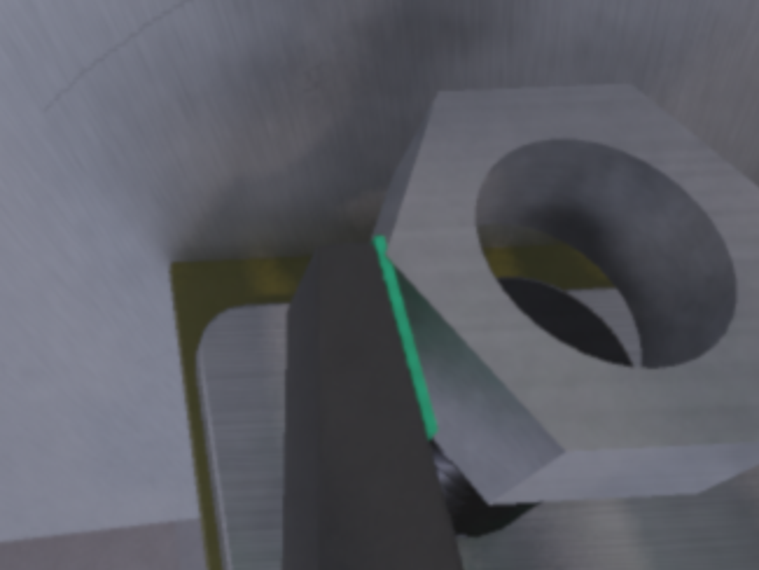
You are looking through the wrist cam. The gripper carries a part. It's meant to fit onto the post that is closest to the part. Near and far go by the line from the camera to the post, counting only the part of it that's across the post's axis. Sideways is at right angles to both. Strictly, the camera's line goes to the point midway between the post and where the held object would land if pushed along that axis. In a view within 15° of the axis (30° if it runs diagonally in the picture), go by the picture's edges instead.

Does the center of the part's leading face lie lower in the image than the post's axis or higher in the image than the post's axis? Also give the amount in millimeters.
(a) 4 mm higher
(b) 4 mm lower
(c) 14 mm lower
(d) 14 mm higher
a
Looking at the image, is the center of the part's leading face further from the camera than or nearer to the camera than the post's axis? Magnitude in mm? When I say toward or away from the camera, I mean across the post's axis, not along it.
0 mm
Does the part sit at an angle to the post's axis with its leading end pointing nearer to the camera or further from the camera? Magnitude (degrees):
0 degrees
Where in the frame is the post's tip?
(540, 365)
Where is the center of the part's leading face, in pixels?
(527, 320)
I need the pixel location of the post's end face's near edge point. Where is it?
(482, 421)
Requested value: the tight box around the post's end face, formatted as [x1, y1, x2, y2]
[447, 279, 637, 462]
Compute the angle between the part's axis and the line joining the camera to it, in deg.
32 degrees
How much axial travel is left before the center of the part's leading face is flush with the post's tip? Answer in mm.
6 mm
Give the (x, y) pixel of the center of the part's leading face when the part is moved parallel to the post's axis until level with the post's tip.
(510, 337)
